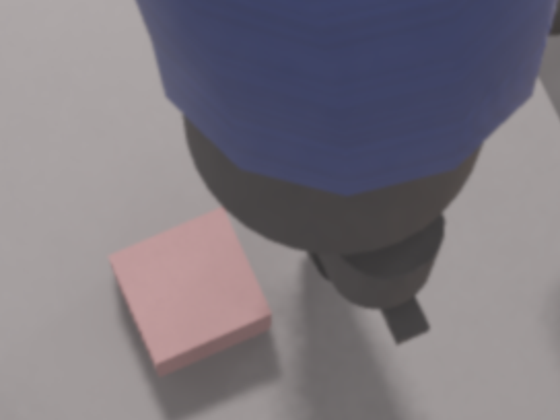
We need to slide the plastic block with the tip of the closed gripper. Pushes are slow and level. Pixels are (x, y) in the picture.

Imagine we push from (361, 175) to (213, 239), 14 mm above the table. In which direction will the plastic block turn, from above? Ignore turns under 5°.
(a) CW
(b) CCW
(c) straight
b
